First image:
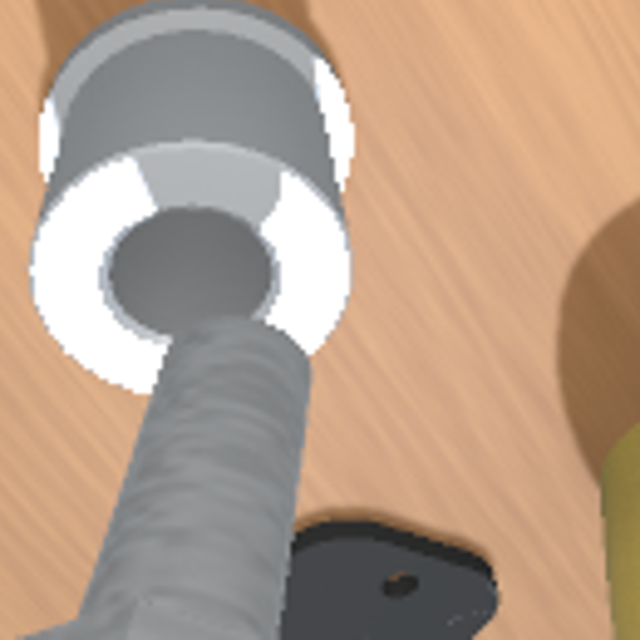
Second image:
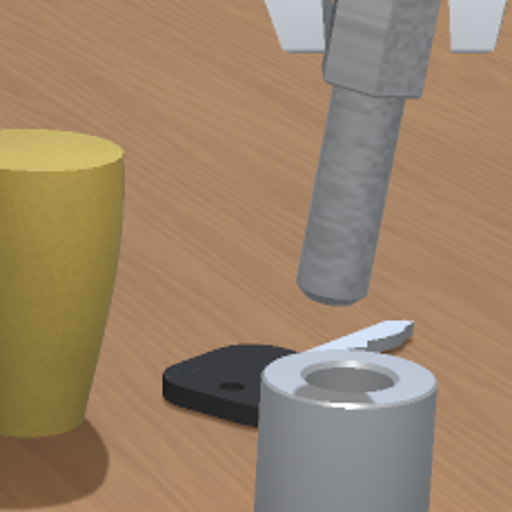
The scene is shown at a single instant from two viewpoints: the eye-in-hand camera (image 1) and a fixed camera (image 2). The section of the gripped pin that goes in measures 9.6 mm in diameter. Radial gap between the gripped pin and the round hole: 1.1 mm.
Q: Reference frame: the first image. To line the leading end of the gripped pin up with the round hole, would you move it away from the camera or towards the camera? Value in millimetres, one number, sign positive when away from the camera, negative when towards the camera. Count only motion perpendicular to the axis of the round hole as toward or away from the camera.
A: +0.2
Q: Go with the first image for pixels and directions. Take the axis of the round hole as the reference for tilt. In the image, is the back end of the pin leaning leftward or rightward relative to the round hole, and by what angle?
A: Leftward, 7°
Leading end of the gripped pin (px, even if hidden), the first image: (238, 361)
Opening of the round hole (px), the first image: (190, 280)
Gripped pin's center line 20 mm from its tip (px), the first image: (192, 567)
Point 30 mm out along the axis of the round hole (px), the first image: (177, 564)
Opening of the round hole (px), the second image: (350, 376)
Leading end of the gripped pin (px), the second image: (329, 297)
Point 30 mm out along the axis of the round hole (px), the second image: (363, 155)
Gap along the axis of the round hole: 10.7 mm
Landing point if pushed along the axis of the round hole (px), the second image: (325, 374)
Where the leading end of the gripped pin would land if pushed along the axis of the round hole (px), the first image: (236, 278)
